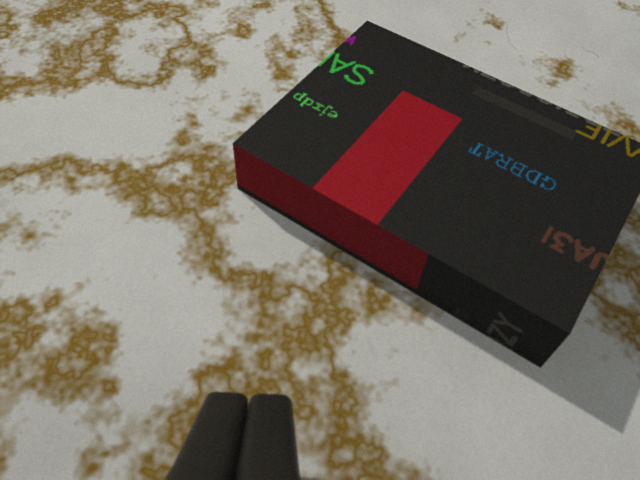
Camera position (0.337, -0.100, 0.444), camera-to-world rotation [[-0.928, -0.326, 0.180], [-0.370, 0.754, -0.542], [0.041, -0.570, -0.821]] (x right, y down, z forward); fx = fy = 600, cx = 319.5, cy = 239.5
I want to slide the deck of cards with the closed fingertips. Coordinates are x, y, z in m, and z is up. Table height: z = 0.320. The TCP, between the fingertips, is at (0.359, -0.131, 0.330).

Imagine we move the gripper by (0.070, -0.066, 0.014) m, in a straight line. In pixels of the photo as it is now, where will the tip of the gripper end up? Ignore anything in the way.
(106, 53)

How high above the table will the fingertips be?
0.025 m

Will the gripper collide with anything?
No.

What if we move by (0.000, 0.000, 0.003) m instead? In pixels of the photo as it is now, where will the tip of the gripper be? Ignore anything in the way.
(245, 410)
